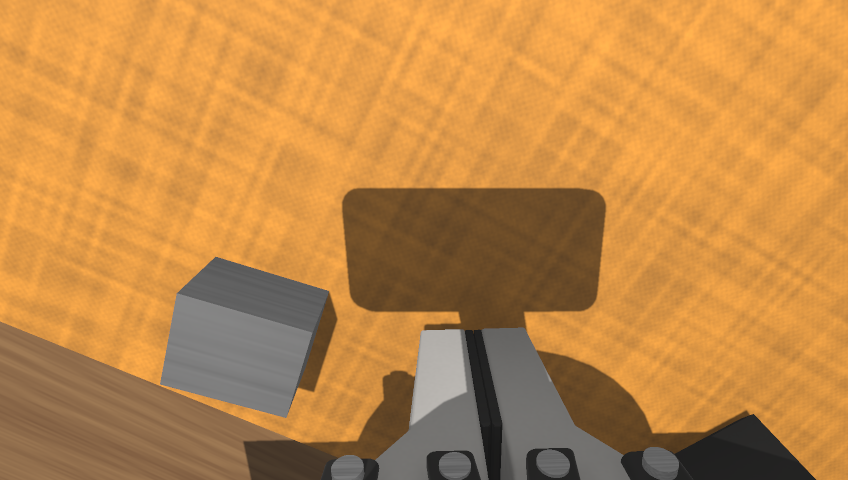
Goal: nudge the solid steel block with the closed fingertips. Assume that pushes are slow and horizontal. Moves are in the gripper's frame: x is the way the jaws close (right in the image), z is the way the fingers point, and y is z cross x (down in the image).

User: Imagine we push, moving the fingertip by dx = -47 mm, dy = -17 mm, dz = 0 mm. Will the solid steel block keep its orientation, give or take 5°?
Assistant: No

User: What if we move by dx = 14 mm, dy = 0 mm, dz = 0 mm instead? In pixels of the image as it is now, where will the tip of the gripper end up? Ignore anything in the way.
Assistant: [533, 363]
